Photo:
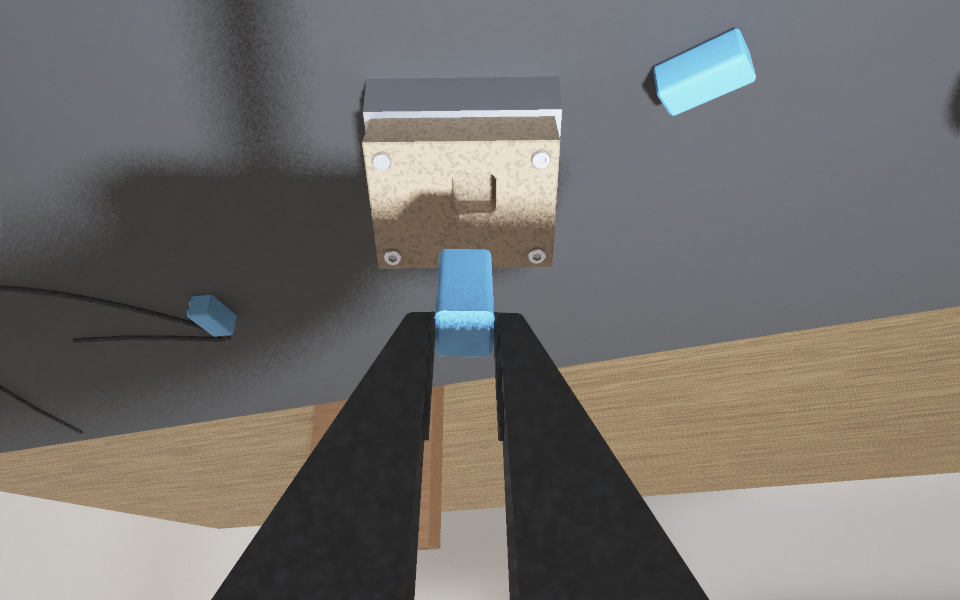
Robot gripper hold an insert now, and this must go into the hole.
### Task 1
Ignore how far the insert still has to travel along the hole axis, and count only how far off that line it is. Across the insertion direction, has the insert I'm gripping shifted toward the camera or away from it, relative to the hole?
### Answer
It has shifted toward the camera.
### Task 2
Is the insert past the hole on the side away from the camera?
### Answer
No
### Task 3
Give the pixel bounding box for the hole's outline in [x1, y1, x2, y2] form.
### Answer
[451, 174, 496, 214]
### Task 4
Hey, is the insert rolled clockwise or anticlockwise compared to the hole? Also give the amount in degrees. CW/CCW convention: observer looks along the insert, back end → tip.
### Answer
Clockwise, 2°
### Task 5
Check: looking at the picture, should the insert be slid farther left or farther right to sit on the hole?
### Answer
Farther right
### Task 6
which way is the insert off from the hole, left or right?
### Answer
left
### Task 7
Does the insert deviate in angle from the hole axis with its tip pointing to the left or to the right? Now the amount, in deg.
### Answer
Left, 1°
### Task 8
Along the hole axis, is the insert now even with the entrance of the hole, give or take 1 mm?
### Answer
No
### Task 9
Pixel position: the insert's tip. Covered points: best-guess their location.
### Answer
(465, 269)
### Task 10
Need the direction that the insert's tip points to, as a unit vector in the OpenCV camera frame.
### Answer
[-0.01, -0.59, 0.81]
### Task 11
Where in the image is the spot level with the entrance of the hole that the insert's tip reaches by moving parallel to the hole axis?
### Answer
(468, 186)
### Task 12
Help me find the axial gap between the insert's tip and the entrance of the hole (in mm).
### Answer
44.7 mm
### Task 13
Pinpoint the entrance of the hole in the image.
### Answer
(474, 194)
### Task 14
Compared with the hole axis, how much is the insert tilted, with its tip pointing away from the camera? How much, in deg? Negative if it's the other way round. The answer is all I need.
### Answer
1
